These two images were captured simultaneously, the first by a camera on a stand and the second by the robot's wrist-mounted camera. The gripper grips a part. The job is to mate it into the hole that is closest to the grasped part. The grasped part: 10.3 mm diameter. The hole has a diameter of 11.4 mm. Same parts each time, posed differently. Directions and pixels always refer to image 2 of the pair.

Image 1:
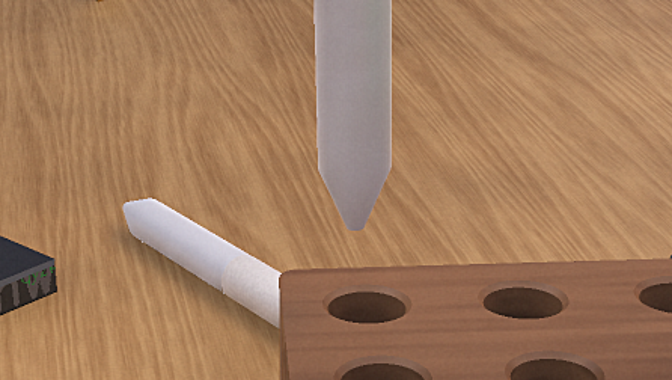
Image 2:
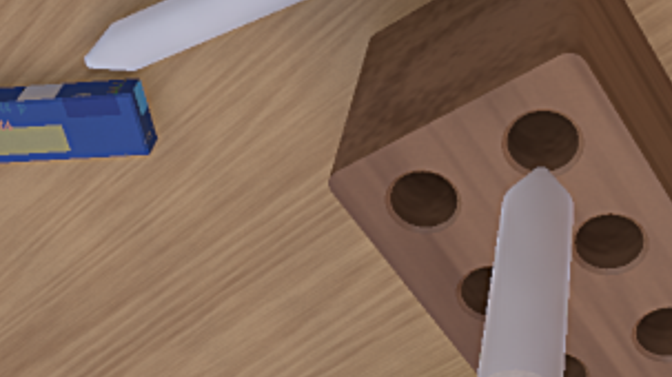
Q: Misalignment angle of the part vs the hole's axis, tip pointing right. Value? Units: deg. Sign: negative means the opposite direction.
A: 2

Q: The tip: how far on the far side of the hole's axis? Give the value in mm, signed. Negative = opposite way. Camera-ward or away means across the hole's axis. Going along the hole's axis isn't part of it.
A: -2.1
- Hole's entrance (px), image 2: [542, 144]
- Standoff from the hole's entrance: 11.7 mm

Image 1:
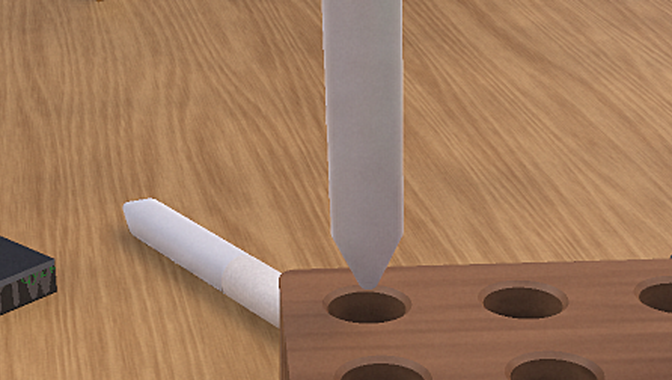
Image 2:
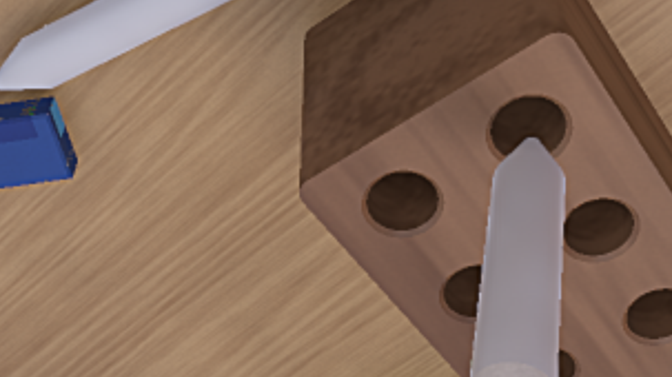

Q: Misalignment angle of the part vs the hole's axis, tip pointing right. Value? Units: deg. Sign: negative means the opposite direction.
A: 10

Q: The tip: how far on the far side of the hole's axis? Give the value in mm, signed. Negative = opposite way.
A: 0.2
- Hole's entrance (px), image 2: [529, 132]
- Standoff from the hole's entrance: 3.1 mm
